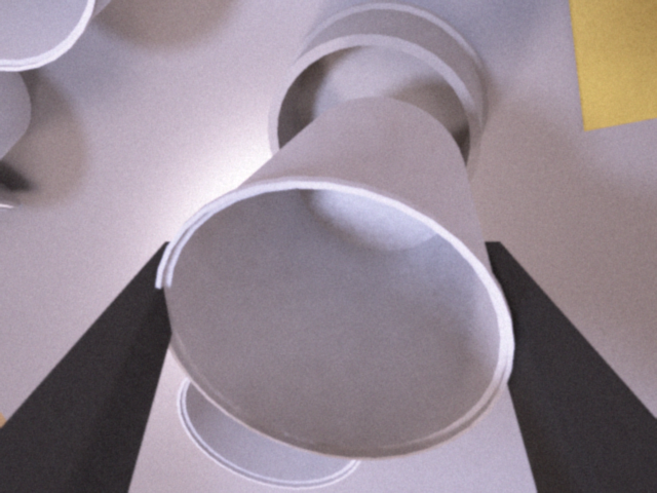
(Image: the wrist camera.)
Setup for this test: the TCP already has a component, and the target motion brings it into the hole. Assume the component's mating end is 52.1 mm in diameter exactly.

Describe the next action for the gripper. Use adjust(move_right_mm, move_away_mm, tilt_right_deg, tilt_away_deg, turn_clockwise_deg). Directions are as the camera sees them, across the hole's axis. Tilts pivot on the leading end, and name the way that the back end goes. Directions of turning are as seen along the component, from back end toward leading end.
adjust(-5.7, 2.1, 0, 0, 0)
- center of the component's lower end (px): [377, 179]
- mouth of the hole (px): [371, 142]
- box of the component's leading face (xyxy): [293, 97, 465, 251]
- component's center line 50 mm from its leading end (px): [345, 279]
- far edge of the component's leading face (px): [354, 246]
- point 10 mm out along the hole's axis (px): [366, 155]
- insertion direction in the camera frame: [0.20, -0.55, 0.81]
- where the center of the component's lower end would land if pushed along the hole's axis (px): [389, 142]
